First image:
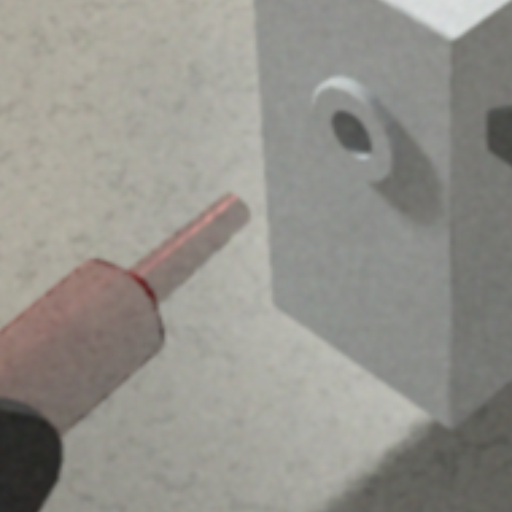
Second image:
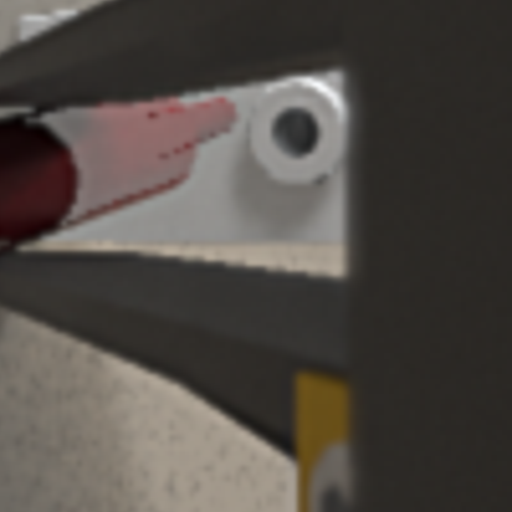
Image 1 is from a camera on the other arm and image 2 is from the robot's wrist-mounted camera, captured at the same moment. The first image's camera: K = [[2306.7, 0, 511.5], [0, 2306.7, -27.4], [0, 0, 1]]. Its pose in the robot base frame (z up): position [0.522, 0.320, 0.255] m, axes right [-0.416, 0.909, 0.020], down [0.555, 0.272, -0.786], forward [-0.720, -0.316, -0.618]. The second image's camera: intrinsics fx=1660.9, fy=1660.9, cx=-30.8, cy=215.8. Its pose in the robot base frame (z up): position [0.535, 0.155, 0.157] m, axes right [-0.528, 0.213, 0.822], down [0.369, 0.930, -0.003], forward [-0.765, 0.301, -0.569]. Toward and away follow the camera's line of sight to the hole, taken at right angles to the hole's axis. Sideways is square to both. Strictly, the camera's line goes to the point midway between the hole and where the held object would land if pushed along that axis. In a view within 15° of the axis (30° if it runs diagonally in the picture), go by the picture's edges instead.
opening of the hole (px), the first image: [351, 134]
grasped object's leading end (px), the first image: [237, 208]
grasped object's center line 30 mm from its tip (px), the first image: [56, 361]
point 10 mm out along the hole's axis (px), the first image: [292, 176]
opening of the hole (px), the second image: [295, 132]
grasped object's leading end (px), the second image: [221, 115]
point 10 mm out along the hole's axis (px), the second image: [263, 136]
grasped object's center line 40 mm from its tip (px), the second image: [56, 167]
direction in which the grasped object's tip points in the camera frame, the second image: [0.56, -0.19, 0.81]
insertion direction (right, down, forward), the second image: [0.57, -0.09, 0.82]
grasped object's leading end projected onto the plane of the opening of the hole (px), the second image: [276, 110]
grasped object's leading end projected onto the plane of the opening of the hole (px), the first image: [334, 139]

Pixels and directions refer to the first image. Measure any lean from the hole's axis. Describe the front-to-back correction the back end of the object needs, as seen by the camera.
Leaning away from the camera

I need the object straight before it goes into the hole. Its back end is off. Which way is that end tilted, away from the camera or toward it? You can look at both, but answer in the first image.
Toward the camera.

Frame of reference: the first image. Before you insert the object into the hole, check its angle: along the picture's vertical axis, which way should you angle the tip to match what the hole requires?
Down

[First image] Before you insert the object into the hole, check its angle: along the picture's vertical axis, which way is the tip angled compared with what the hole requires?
Up

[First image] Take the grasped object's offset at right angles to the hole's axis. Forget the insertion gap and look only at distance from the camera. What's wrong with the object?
Too far from the camera.

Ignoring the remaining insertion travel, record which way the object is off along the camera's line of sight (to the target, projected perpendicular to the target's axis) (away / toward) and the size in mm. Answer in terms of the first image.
Away, 4 mm
